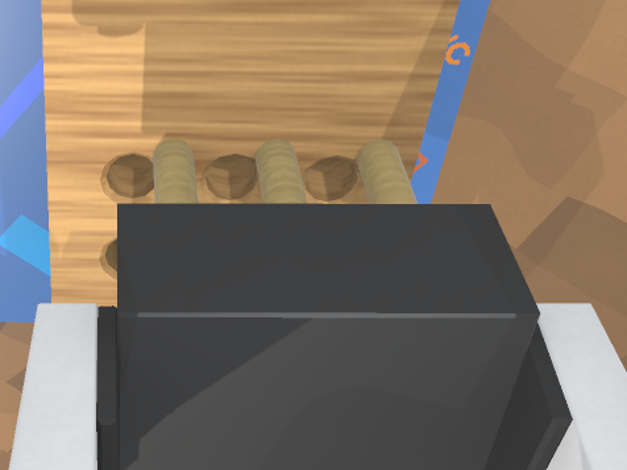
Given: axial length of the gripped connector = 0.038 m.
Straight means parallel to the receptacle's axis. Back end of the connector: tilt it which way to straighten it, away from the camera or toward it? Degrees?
Away from the camera, 3°

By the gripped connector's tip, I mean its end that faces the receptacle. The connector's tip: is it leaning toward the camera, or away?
away

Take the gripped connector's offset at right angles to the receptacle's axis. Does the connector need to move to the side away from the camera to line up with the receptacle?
Yes
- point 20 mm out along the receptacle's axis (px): (240, 331)
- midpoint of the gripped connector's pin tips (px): (270, 200)
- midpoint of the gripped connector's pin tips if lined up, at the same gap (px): (227, 225)
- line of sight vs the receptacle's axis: 37 degrees
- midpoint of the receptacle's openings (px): (227, 222)
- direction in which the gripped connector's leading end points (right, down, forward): [0.00, -0.70, 0.72]
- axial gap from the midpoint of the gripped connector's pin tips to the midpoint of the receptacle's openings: 1 mm

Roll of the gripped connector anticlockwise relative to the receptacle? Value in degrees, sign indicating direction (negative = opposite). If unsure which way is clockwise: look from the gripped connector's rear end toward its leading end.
1
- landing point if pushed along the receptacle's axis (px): (269, 197)

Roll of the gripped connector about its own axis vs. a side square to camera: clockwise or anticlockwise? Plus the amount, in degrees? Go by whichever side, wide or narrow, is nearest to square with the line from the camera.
clockwise, 15 degrees
